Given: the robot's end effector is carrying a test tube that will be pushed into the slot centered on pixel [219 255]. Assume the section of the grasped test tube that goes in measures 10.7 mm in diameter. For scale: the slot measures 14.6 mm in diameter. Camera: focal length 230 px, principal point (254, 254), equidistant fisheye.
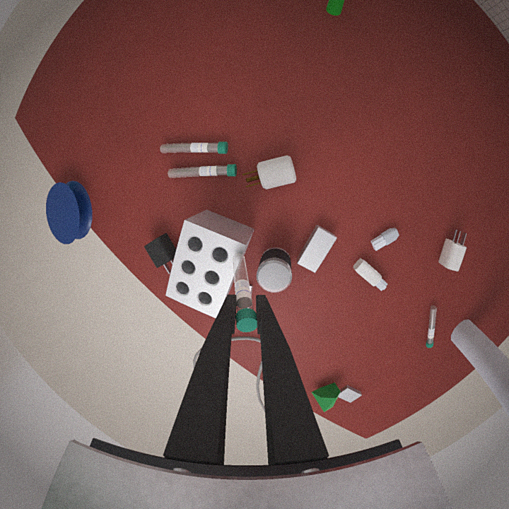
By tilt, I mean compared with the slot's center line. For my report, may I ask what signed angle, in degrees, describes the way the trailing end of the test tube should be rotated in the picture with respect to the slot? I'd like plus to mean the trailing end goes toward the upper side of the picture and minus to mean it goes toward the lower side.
+11°
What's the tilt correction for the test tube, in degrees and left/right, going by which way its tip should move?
14° right
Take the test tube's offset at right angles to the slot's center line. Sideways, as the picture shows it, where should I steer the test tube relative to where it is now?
Further left
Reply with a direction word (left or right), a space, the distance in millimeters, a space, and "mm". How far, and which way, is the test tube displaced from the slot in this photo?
right 18.5 mm
